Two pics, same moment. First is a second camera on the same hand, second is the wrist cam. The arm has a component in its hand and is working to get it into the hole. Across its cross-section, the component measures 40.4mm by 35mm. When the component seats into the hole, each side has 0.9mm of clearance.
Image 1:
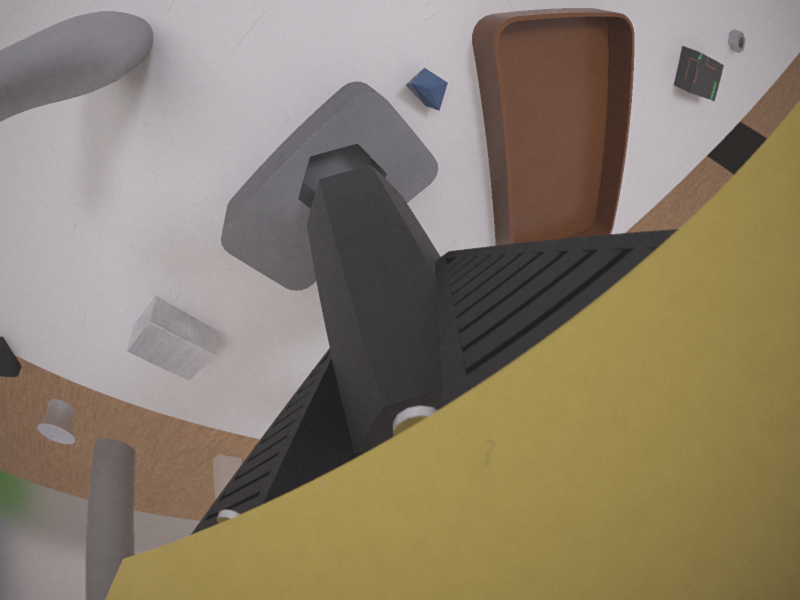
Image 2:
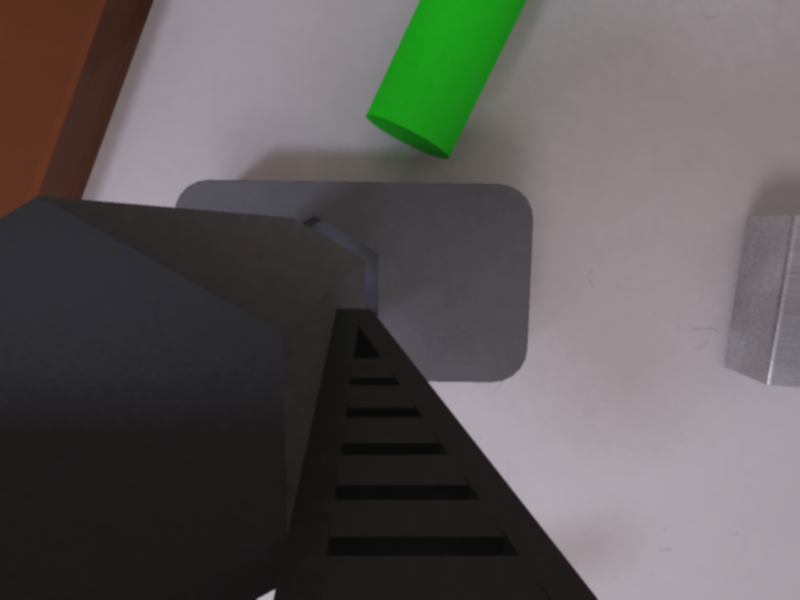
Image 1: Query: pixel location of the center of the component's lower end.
[354, 209]
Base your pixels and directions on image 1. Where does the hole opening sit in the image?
[342, 185]
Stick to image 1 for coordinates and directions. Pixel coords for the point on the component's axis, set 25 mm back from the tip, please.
[368, 245]
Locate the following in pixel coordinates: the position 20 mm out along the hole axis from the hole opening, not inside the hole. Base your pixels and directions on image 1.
[350, 206]
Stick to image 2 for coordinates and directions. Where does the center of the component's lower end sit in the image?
[294, 300]
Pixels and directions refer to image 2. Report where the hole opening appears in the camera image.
[314, 289]
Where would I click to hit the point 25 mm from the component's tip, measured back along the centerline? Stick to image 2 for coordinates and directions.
[270, 316]
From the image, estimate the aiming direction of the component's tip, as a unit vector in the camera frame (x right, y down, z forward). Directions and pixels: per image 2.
[0.00, -0.13, 0.99]
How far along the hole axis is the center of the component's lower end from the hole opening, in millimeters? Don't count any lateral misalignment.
24.2 mm
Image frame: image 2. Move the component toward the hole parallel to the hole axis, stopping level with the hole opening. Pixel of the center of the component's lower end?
[310, 288]
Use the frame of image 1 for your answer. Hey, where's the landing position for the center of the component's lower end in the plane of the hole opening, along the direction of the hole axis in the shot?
[344, 184]
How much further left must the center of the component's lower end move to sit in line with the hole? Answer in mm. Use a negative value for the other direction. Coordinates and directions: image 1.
+1.1
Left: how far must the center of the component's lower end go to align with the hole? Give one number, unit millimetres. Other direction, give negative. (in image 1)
+1.1
